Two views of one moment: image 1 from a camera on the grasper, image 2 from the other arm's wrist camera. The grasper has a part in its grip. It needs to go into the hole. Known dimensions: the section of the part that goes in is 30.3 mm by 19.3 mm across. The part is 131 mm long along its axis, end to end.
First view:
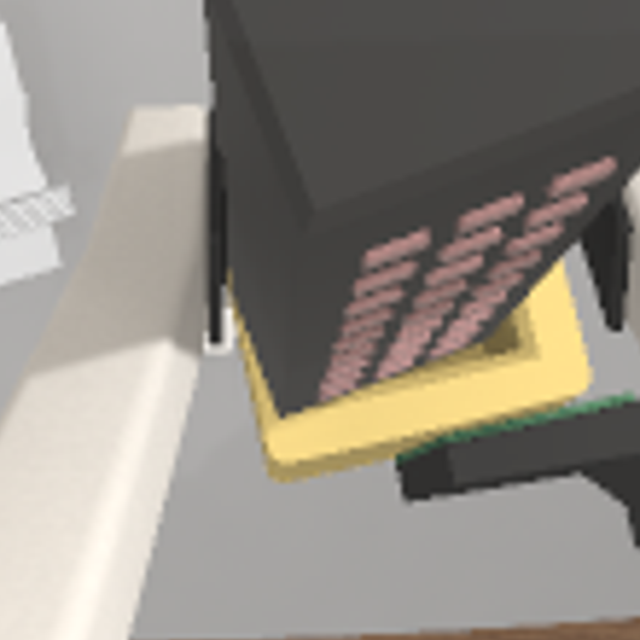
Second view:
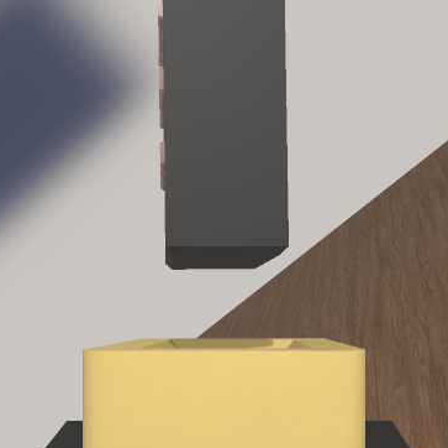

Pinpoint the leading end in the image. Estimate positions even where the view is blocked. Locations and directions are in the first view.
(357, 317)
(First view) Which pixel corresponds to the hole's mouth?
(406, 306)
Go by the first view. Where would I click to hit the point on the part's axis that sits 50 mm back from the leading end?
(382, 249)
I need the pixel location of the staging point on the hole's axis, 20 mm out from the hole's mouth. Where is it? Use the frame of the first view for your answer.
(417, 281)
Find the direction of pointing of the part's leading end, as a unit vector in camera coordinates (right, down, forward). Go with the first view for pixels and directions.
[0.04, 0.36, 0.93]
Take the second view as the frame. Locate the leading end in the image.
(219, 263)
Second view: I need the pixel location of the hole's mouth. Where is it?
(229, 343)
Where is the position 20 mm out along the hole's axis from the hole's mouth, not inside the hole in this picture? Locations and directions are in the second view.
(229, 223)
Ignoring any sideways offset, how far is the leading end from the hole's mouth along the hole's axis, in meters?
0.0141 m
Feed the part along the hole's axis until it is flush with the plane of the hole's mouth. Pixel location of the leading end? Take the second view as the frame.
(219, 341)
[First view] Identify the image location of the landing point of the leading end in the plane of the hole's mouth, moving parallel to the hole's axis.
(352, 333)
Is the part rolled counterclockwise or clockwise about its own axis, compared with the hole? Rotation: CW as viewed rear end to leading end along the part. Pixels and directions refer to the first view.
counterclockwise
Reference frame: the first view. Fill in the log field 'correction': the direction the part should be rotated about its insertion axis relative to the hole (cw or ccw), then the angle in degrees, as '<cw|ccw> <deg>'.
cw 8
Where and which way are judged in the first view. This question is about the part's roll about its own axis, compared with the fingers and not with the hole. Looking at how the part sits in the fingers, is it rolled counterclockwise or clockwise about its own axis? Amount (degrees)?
counterclockwise, 19°
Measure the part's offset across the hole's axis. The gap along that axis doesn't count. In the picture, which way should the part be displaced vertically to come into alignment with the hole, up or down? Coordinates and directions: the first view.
Up
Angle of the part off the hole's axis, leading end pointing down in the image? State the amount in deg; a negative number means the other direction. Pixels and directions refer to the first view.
-1
